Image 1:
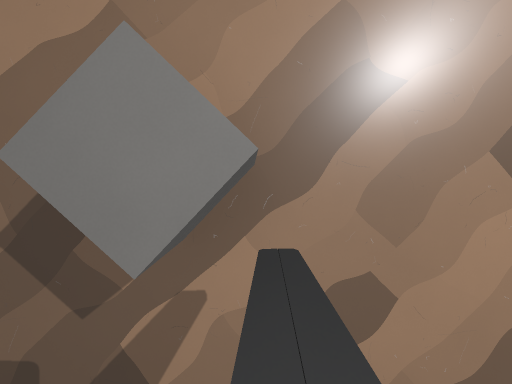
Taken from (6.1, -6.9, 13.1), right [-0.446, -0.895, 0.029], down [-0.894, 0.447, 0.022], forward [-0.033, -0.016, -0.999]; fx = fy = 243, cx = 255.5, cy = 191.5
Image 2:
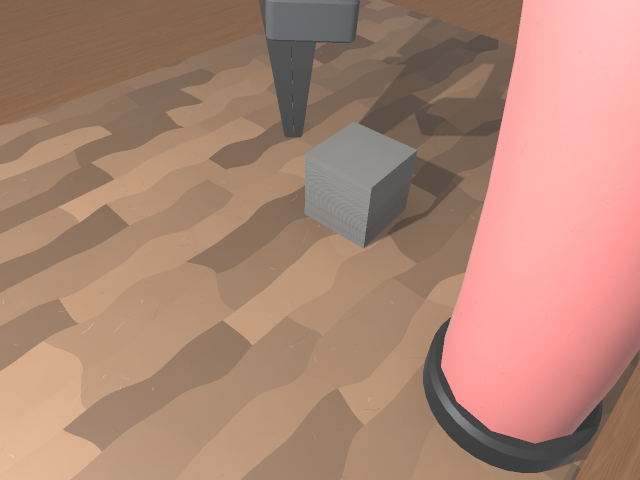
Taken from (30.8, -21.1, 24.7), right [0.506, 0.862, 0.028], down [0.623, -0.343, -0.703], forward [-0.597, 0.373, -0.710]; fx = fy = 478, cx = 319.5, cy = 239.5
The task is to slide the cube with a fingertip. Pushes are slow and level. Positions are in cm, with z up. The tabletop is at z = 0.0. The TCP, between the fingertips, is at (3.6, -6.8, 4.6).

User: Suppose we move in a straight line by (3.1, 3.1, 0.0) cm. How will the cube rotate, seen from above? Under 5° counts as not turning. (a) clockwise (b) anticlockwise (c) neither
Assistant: a

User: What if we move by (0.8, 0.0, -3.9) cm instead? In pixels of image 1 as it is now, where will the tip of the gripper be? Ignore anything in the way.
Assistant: (261, 217)

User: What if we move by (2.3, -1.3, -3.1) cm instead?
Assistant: (273, 180)
